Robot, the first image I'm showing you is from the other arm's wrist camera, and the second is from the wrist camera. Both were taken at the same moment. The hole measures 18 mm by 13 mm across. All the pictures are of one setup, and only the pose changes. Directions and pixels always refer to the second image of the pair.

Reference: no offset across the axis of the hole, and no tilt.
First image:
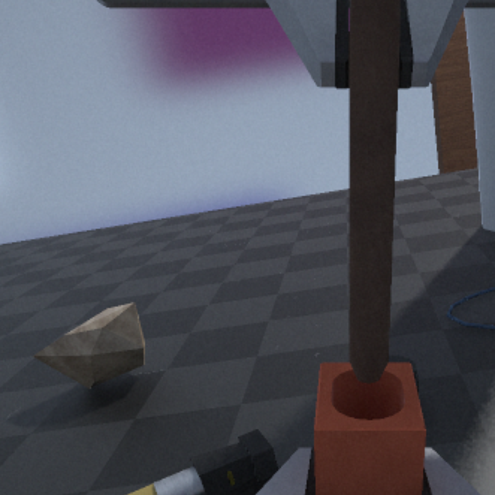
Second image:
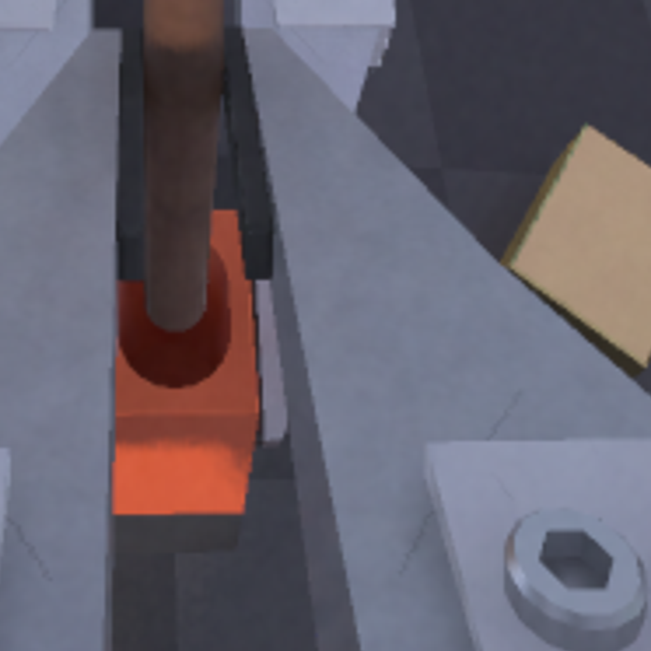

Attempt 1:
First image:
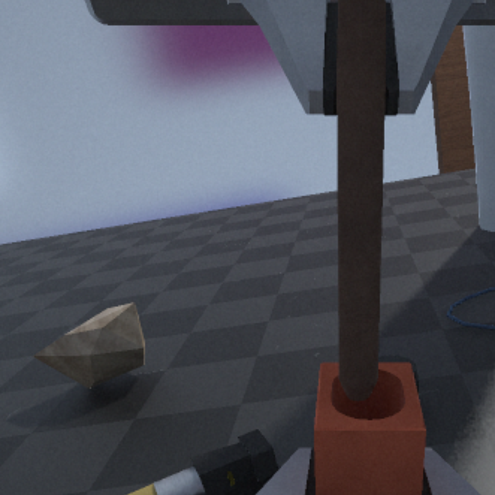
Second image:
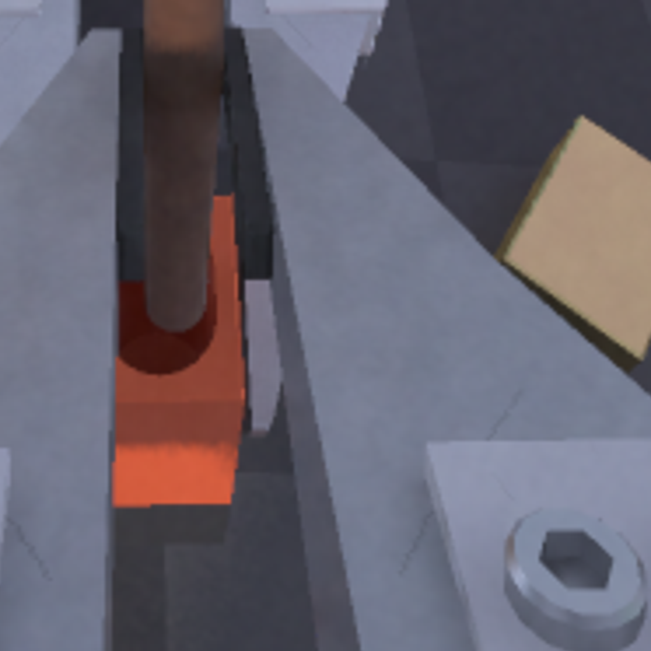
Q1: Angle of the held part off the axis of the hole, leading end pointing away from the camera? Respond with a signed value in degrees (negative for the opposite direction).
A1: 0
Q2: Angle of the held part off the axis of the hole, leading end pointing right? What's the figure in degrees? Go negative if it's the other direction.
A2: 0
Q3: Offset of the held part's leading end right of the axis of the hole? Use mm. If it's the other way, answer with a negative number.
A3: +2
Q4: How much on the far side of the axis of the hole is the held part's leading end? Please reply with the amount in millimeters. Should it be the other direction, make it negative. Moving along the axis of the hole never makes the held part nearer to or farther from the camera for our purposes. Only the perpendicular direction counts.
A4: 0
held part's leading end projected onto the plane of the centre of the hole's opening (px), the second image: [174, 292]

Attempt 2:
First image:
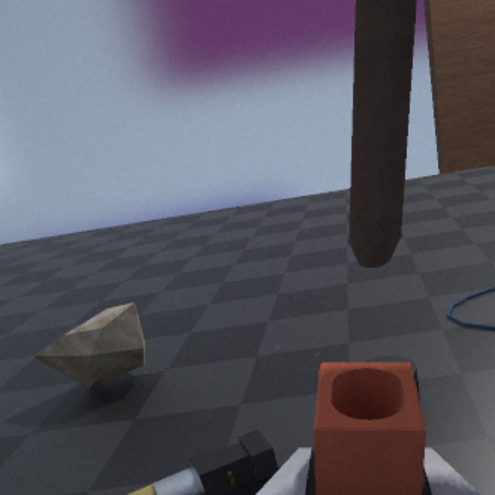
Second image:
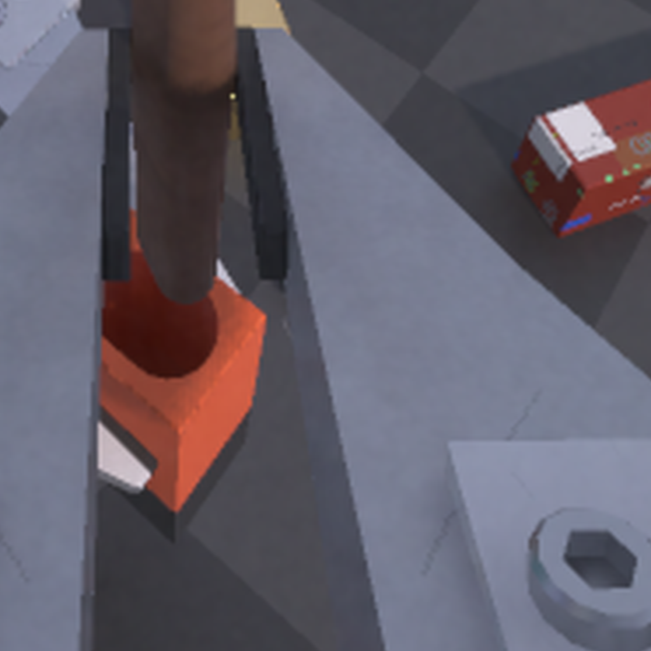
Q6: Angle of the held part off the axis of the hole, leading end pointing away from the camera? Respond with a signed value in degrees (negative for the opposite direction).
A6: +2
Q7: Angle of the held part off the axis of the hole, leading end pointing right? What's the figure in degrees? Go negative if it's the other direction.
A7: 0
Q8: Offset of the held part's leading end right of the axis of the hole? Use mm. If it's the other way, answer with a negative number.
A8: +3
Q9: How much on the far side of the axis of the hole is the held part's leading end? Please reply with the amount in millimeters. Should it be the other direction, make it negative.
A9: -3
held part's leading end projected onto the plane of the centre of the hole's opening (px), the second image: [172, 338]

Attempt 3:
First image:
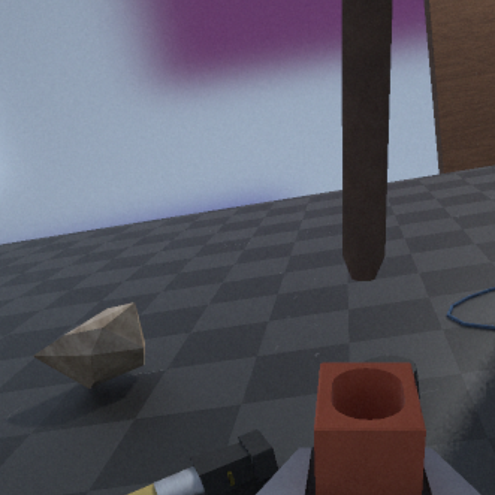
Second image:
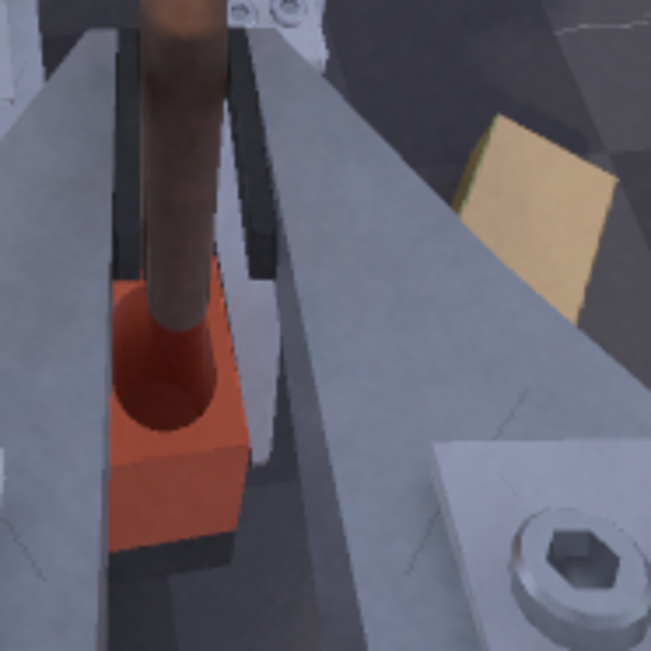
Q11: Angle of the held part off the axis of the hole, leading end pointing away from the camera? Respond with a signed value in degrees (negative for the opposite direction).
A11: 0
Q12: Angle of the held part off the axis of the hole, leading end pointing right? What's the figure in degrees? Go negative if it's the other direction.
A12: 0
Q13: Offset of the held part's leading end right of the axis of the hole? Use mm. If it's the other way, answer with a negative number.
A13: +1
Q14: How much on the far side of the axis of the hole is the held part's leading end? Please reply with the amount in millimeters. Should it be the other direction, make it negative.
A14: -1
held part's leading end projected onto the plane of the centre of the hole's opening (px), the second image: [171, 364]

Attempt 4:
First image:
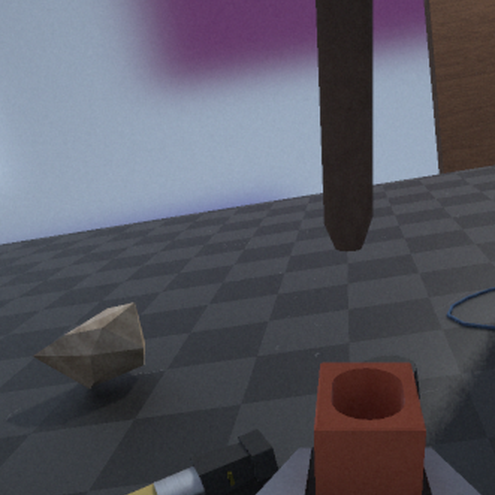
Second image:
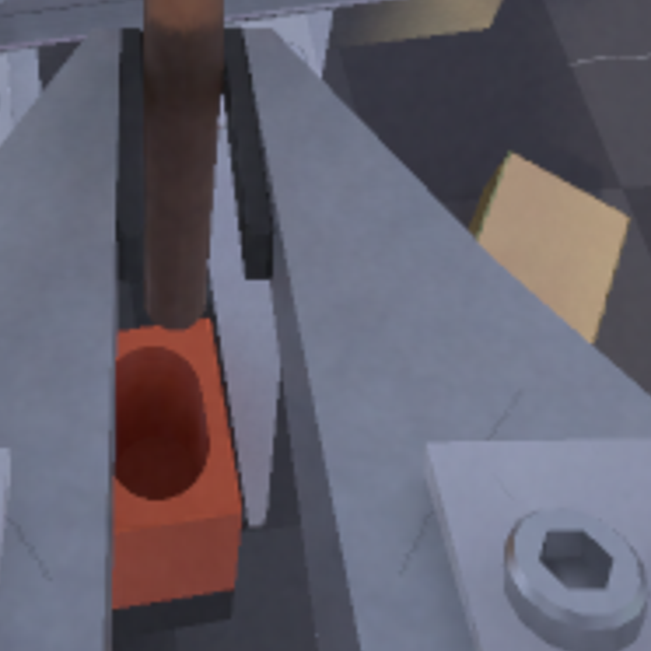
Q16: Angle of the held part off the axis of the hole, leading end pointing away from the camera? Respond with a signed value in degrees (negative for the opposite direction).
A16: 0
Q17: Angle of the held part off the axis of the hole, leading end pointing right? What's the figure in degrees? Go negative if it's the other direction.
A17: -1
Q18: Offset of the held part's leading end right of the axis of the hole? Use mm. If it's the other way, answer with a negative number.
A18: +3
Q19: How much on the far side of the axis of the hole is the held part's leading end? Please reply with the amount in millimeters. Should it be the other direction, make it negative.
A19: +4
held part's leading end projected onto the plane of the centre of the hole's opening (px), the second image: [175, 383]
